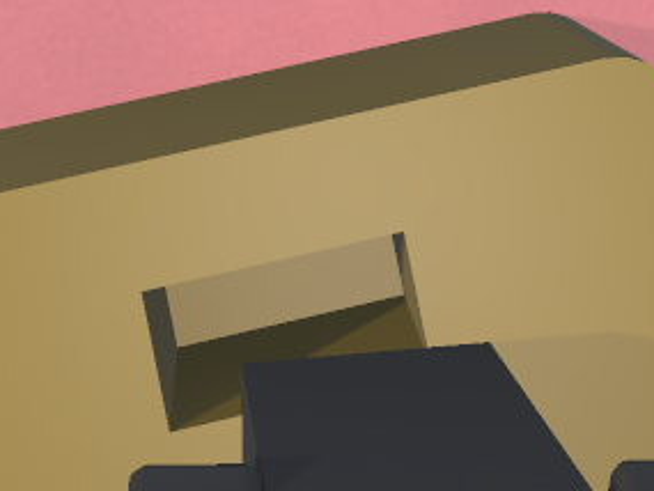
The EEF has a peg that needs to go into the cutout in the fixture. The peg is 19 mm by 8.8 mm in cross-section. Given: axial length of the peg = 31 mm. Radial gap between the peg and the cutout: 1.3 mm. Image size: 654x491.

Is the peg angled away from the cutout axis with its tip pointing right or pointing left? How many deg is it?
Left, 5°
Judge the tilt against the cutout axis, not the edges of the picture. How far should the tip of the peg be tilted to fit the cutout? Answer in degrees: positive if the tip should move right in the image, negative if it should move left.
+5°
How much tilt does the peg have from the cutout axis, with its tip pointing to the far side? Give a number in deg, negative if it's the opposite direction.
0
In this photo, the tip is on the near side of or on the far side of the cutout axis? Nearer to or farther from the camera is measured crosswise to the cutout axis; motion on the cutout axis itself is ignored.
Far side
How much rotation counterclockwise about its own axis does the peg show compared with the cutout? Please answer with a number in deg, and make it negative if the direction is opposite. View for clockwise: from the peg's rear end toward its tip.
-11
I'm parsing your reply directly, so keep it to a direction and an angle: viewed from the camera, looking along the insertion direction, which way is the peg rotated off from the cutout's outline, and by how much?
clockwise 11°
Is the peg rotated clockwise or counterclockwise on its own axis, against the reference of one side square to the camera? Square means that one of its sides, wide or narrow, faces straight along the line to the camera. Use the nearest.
Clockwise
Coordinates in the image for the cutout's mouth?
[287, 331]
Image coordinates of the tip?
[368, 412]
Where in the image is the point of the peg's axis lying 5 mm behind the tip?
[384, 453]
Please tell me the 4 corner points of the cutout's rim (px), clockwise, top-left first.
[141, 291], [403, 231], [432, 370], [169, 432]
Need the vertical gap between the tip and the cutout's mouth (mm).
6.4 mm
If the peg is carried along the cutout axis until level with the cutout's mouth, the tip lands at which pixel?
[357, 366]
